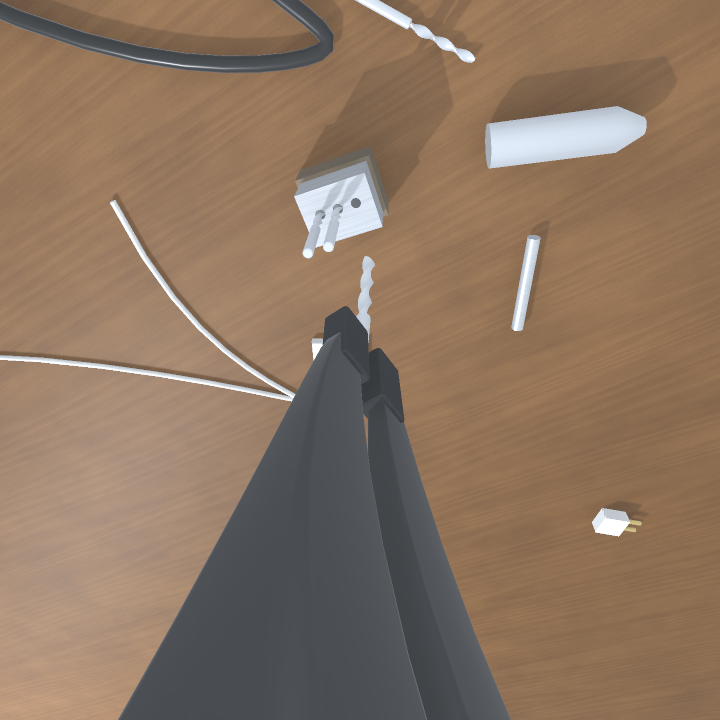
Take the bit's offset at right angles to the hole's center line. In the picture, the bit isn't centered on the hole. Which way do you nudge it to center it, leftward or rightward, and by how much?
Leftward, 8 mm
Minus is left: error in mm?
8 mm
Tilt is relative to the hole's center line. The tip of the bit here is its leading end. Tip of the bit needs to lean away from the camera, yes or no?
Yes
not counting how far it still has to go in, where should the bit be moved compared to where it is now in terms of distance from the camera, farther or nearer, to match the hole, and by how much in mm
farther, 5 mm
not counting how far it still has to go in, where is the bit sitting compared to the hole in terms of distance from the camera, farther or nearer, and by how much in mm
nearer, 5 mm
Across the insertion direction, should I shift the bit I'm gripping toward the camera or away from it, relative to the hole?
I should shift it away from the camera.
